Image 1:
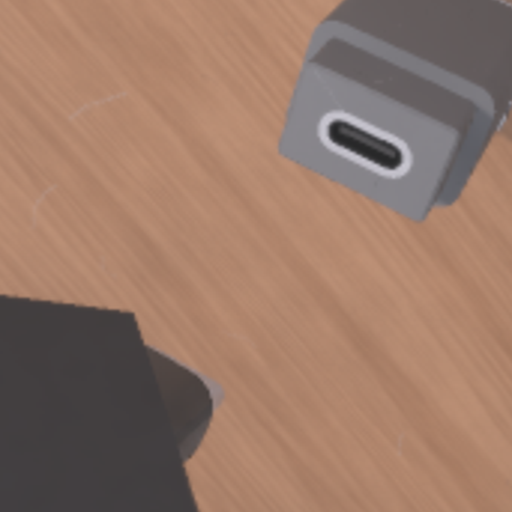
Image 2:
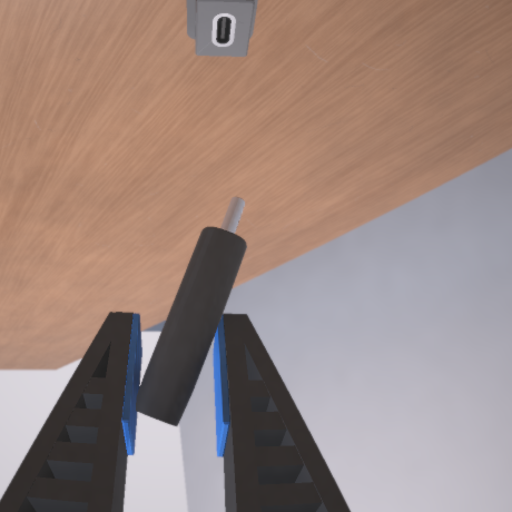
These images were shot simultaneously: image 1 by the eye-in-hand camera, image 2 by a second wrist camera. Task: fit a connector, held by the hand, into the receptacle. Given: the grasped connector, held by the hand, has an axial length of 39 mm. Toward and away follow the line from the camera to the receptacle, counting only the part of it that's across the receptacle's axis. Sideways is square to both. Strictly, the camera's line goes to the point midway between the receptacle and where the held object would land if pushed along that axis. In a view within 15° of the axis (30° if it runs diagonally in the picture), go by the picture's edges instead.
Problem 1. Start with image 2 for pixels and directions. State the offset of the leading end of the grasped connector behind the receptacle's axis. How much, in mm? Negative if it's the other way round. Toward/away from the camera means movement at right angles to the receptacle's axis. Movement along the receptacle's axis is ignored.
+1

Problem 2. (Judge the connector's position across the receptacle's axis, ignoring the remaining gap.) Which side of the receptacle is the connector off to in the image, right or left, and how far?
Right, 1 mm

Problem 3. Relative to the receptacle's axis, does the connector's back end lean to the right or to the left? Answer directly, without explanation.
Left

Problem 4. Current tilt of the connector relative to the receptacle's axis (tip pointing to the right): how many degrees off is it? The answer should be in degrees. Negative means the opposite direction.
+20

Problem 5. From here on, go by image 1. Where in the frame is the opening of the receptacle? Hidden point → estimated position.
(365, 144)

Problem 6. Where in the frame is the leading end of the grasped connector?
(179, 375)

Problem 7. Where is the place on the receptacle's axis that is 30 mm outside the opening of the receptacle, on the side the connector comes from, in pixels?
(257, 283)

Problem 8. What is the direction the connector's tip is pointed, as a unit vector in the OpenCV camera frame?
[0.48, -0.19, 0.86]

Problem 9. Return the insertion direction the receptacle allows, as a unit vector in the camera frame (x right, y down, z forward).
[0.55, -0.49, 0.68]

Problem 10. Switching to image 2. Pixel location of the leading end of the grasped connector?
(236, 206)

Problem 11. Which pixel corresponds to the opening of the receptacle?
(223, 30)

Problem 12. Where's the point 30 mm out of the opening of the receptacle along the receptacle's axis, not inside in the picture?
(230, 137)

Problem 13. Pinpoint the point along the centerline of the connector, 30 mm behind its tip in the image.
(176, 365)

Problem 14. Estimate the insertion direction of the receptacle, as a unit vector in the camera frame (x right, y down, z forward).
[0.02, -0.95, 0.30]

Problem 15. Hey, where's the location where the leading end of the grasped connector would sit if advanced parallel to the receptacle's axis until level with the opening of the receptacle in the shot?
(226, 32)

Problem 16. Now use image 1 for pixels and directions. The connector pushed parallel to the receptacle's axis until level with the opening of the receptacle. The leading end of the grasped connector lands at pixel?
(358, 147)
